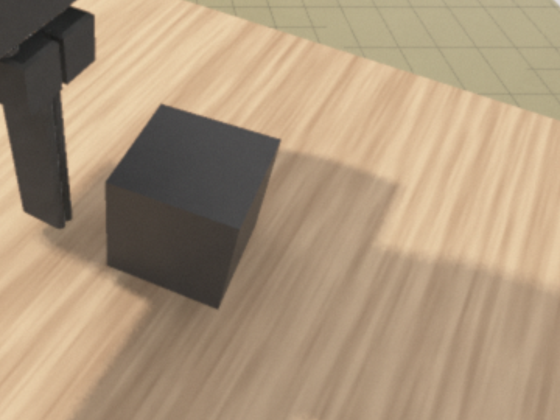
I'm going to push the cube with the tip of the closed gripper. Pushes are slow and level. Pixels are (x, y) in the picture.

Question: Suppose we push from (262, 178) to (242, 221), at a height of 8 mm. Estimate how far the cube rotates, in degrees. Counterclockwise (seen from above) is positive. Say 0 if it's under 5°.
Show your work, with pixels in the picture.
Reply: In the picture, it goes mostly down.
The center of mass is at (189, 206). Projected to the push's height, it's at (185, 231).
The push's line passes right of the center of mass.
Pushing down, right of the center of mass, turns it clockwise.
Answer: -14
